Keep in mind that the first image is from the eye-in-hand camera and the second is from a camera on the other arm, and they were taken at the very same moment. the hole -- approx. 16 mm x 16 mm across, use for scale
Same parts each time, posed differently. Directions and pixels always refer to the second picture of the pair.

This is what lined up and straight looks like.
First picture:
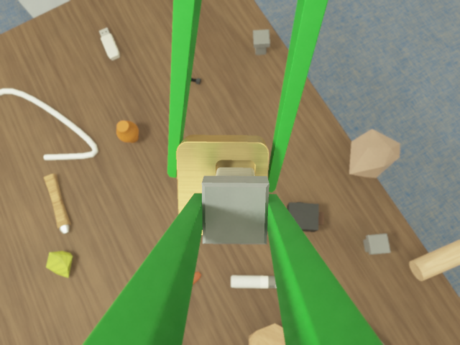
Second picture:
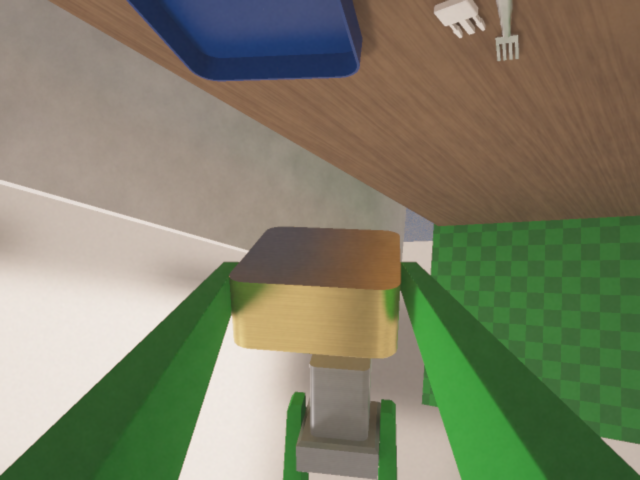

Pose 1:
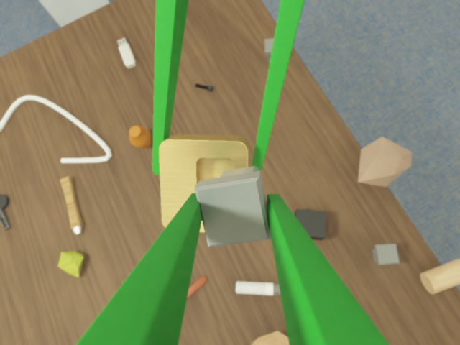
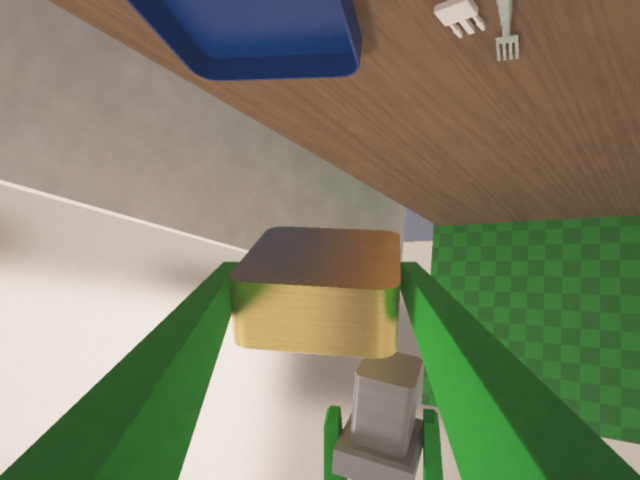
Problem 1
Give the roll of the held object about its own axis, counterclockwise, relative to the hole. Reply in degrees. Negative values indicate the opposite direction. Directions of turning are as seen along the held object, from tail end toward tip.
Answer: 12
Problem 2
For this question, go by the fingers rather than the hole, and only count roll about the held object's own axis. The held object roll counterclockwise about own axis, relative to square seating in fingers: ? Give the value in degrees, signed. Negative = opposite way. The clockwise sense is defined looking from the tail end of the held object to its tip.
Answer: 12
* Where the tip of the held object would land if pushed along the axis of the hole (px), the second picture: [392, 325]
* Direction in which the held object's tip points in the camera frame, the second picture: [0.05, -0.94, -0.33]

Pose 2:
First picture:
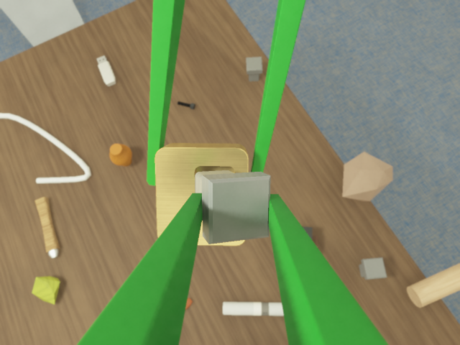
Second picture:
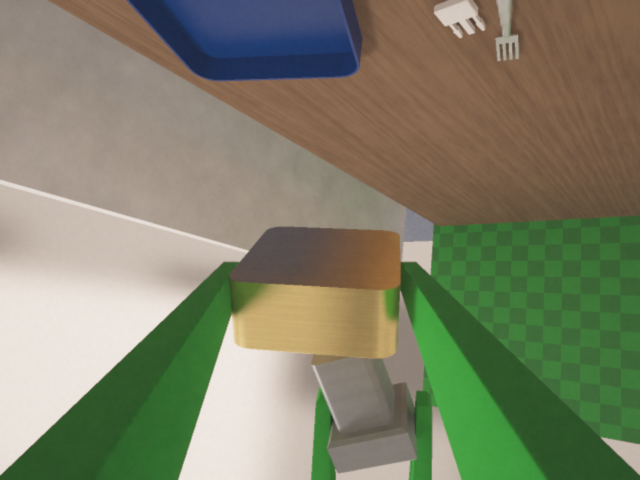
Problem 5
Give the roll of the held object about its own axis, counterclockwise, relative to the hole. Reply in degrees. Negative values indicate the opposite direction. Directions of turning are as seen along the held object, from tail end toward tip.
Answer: 0
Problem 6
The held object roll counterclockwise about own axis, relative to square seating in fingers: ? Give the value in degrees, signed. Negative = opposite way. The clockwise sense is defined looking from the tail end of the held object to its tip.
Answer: 0
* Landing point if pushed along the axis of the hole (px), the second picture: [341, 322]
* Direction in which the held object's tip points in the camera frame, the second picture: [-0.35, -0.91, -0.24]
